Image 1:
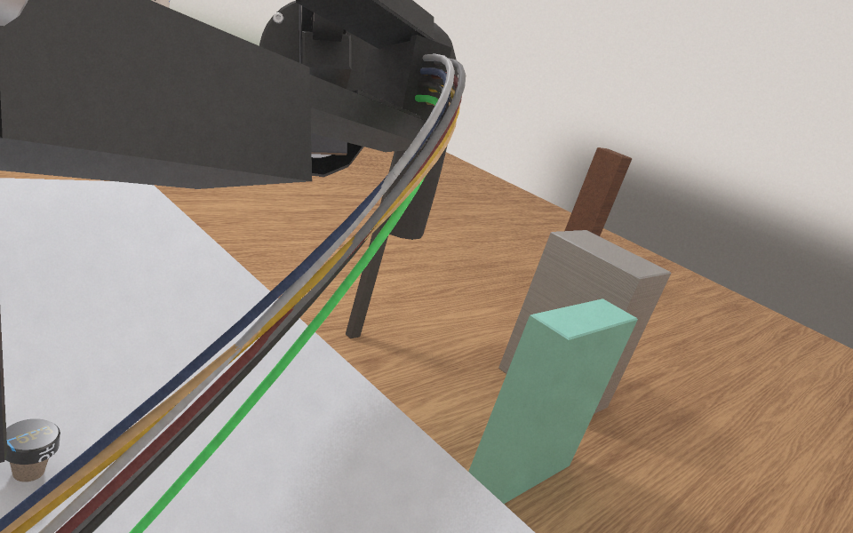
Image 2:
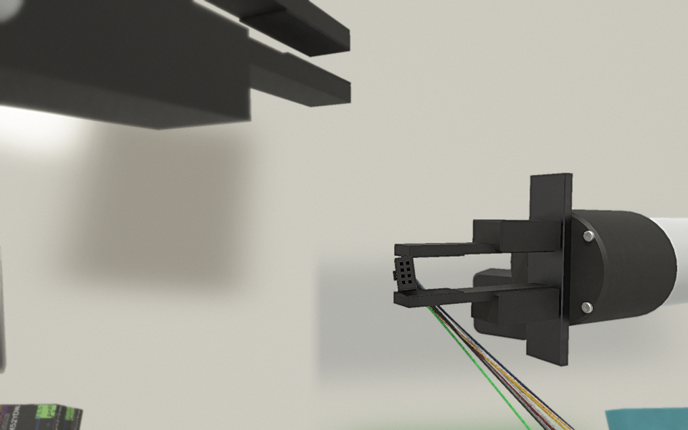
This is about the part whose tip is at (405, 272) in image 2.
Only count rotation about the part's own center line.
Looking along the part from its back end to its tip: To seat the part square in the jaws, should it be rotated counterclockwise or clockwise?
Counterclockwise
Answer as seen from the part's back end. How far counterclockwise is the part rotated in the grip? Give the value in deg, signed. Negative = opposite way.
-8
